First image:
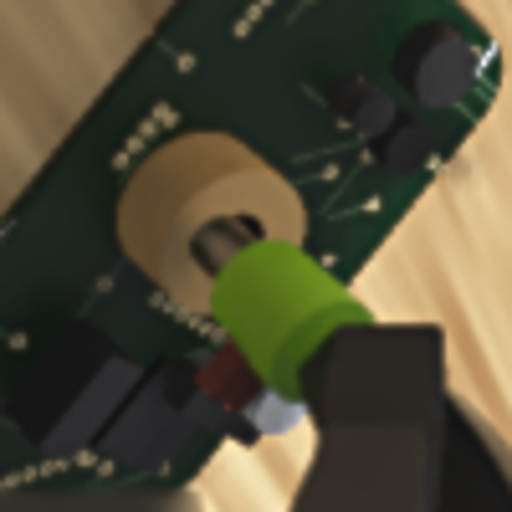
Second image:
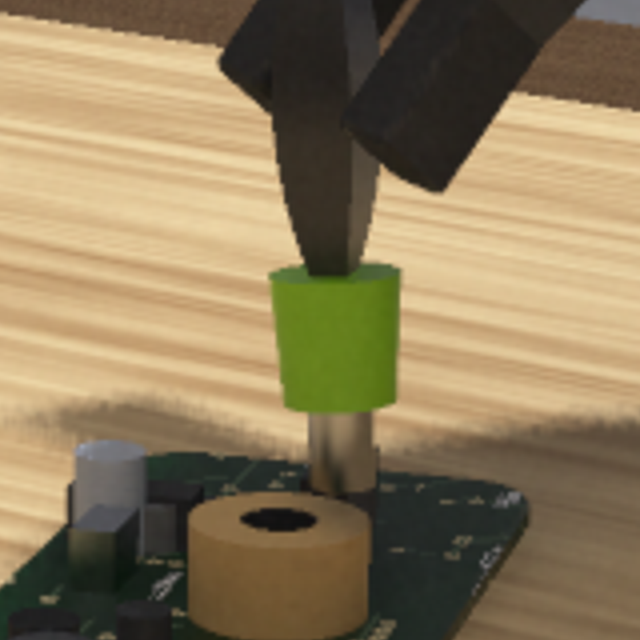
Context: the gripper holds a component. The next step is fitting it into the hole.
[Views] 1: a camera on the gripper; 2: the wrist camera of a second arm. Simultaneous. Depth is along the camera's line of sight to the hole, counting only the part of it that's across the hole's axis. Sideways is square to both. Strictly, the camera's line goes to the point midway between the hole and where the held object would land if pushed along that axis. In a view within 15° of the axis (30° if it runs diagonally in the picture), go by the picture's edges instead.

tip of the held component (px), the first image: (214, 239)
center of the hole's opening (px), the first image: (234, 244)
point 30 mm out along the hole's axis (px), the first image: (436, 427)
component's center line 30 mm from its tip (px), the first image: (425, 458)
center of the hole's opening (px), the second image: (279, 519)
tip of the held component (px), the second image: (343, 486)
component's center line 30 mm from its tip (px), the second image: (327, 88)
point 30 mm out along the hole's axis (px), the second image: (288, 131)
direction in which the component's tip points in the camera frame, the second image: [0.04, 0.94, 0.33]
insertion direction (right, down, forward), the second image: [-0.02, 0.91, 0.41]
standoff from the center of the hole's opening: 0.0031 m
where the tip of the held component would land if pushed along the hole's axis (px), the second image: (342, 525)
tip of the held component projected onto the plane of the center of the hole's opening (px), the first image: (195, 222)

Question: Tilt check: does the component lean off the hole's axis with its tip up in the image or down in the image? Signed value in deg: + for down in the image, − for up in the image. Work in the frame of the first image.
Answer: -3

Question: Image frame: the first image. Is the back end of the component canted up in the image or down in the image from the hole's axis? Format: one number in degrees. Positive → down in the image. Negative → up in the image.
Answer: 3

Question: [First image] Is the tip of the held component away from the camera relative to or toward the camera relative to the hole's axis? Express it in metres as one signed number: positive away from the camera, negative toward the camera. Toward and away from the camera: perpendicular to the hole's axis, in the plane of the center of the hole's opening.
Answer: -0.0049

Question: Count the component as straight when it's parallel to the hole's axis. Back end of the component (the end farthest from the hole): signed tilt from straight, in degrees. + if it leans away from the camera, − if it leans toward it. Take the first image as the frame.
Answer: 5°

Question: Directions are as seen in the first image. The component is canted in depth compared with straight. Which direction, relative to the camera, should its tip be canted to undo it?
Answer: Away from the camera
